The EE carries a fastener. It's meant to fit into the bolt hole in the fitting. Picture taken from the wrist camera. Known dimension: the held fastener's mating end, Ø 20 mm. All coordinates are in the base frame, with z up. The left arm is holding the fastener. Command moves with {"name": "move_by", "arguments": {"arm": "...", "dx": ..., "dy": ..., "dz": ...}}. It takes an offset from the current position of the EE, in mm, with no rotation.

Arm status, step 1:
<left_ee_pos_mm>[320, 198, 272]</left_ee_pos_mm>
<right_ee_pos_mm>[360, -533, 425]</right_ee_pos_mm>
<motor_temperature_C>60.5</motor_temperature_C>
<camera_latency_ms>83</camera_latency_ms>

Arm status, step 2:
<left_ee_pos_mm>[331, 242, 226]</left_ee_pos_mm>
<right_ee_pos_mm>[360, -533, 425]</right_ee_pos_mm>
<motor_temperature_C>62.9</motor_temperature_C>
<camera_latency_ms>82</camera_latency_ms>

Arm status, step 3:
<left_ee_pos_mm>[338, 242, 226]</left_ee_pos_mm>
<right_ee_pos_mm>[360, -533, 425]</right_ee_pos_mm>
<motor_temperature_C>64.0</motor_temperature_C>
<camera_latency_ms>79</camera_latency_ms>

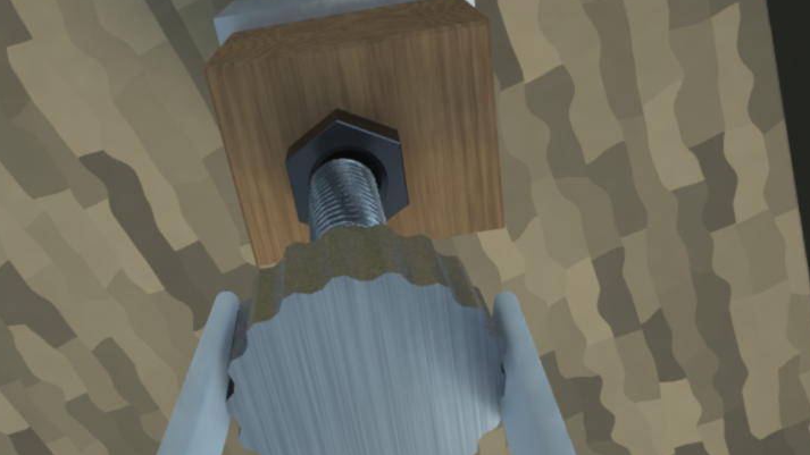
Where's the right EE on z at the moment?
425 mm
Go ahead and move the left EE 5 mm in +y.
{"name": "move_by", "arguments": {"arm": "left", "dx": 0, "dy": 5, "dz": 0}}
